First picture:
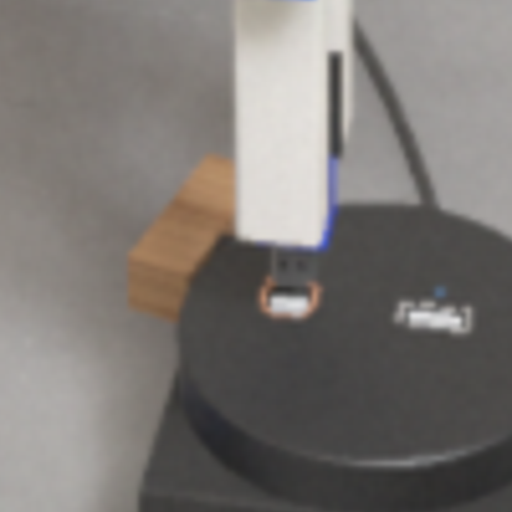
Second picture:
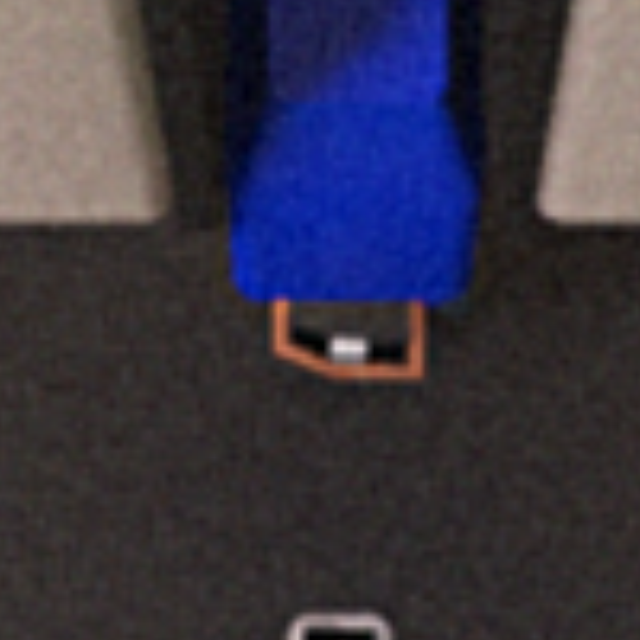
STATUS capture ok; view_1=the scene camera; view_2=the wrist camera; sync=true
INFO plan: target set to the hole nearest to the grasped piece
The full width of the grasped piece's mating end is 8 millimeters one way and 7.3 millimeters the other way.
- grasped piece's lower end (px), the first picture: (294, 276)
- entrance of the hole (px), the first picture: (288, 299)
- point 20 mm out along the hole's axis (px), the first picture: (288, 217)
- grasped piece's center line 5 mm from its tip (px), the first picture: (294, 255)
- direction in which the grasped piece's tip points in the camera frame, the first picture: [0.04, 0.79, 0.61]
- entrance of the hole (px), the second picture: (349, 301)
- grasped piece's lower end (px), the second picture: (350, 281)
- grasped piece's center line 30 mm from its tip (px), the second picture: (356, 19)
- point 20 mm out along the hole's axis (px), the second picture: (348, 154)
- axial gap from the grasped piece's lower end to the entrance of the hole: 5.7 mm
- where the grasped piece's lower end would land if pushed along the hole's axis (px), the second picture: (350, 318)
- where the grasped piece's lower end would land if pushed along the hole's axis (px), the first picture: (294, 299)
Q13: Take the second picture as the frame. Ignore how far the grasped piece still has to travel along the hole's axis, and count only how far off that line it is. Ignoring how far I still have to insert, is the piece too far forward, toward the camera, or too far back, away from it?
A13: It's too far forward.
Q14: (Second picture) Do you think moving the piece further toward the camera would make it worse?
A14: Yes
